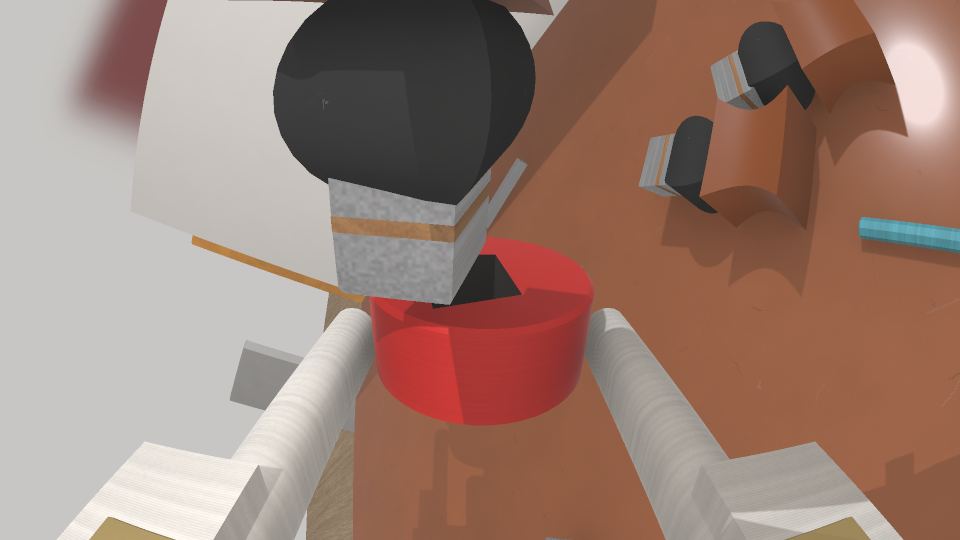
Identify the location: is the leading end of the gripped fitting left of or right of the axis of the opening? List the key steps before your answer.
Tip at (421, 264), opening at (466, 275)
Gap along the axis ≈ 11.3 mm
Pushed straight in, it lands at (423, 311)
Its miss has a component of 43.7 px left
Scale that way ≈ 4.12 px/mm
Offset = 43.7 / 4.12 = 10.6 mm
=> left
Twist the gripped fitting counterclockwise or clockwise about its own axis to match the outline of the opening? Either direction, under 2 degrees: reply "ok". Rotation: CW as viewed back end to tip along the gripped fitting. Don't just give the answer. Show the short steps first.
Across its tip, its midline runs from (378, 256) to (467, 273)
Matched to the opening, that would run from (373, 267) to (468, 262)
So it's rolled about 27° clockwise
=> counterclockwise
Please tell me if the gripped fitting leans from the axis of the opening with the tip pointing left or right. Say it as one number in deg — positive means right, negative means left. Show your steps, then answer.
Tip at (421, 264)
50 mm back along its center line: (426, 16)
If it were straight, that would be at (421, 19)
The difference has a component of 6.7 px right
At about 5.5 px/mm, that's 6.7 / 5.5 = 1.2 mm
Its back end leans asin(1.2 / 50) = 1° that way, so its tip points left
=> -1
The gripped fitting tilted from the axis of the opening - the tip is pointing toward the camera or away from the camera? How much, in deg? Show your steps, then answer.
Tip at (421, 264)
50 mm back along its center line: (426, 16)
If it were straight, that would be at (421, 19)
The difference has a component of 4.5 px toward the camera
At about 0.83 px/mm, that's 4.5 / 0.83 = 5.4 mm
Its back end leans asin(5.4 / 50) = 6° that way, so its tip points away from the camera
=> away, 6 degrees
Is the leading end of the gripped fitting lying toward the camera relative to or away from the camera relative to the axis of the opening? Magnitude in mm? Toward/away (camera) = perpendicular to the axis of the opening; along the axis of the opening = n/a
toward, 19.7 mm
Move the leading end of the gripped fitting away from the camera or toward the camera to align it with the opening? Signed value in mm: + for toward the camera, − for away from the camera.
-19.7
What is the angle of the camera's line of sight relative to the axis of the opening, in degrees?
66 degrees
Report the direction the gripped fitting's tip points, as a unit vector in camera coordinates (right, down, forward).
[-0.06, 0.87, 0.50]
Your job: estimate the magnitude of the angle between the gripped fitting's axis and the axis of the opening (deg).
6 degrees
